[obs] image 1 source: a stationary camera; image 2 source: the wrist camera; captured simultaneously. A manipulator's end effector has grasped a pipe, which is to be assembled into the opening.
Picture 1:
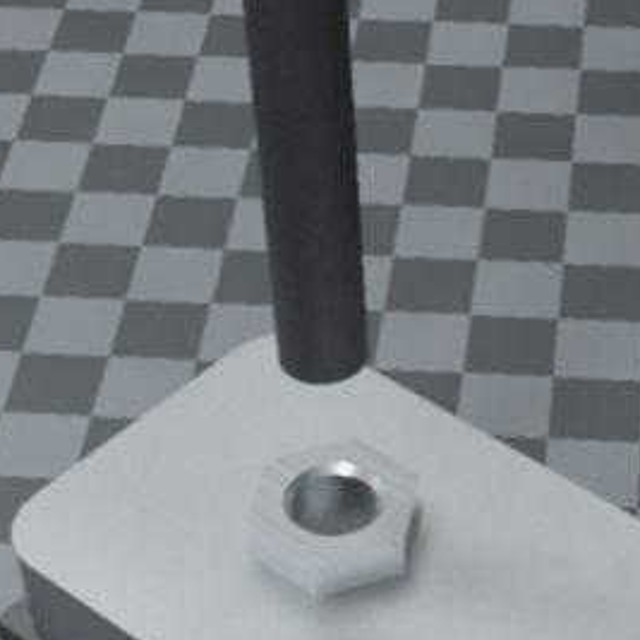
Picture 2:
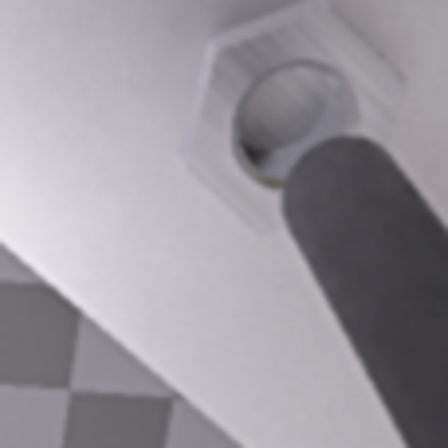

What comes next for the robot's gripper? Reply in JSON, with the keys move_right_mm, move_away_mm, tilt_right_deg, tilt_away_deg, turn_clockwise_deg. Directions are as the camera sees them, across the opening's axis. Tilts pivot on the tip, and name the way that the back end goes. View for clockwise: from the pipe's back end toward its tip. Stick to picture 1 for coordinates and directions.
{"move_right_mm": 0.0, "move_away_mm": 0.0, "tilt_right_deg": 0, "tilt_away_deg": 0, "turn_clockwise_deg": 0}
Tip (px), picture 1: (323, 354)
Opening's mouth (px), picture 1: (334, 499)
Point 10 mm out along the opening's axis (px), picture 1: (330, 449)
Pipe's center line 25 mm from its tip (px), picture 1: (311, 204)
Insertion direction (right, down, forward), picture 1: [0.02, 0.66, 0.75]
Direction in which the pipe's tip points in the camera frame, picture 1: [0.02, 0.66, 0.75]
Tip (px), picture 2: (340, 195)
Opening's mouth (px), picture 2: (295, 126)
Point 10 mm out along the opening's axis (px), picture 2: (310, 150)
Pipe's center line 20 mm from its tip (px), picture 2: (380, 256)
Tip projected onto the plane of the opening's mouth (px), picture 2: (295, 126)
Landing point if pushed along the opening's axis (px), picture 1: (334, 499)
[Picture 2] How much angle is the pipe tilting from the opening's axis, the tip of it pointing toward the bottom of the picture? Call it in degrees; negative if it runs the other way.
0
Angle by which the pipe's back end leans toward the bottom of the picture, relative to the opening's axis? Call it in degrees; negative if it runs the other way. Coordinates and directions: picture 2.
0
